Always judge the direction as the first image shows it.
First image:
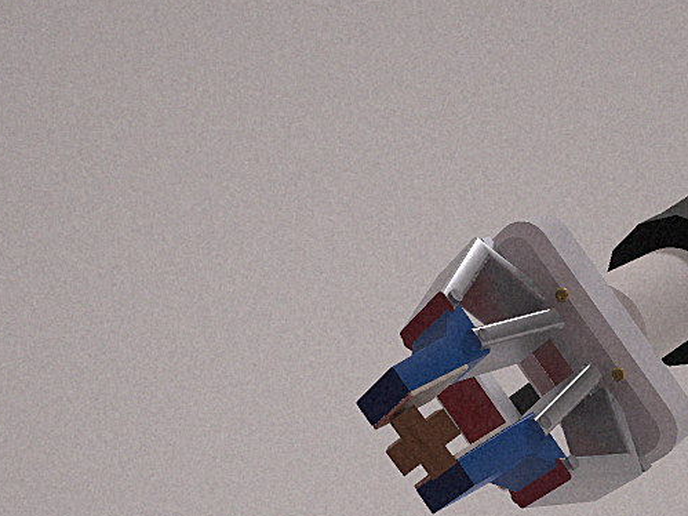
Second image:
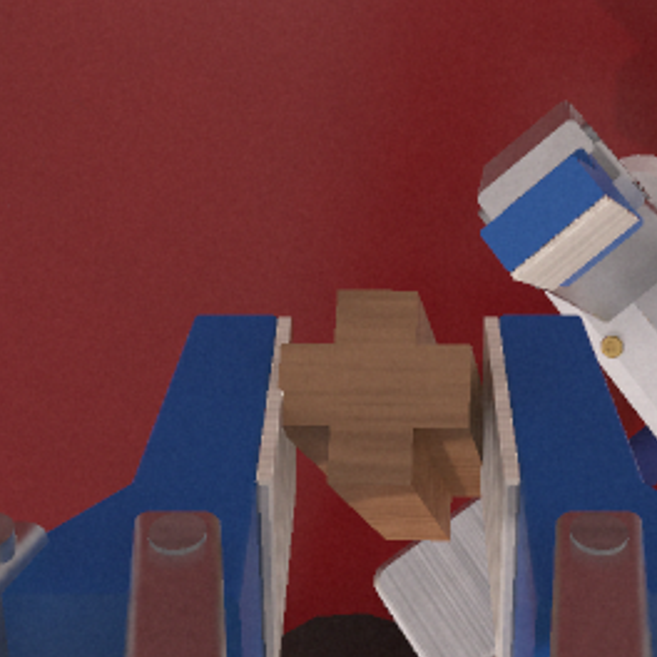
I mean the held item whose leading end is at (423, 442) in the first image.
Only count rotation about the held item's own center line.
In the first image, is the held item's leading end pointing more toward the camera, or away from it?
toward
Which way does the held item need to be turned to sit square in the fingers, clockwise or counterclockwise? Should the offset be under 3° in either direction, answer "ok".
ok
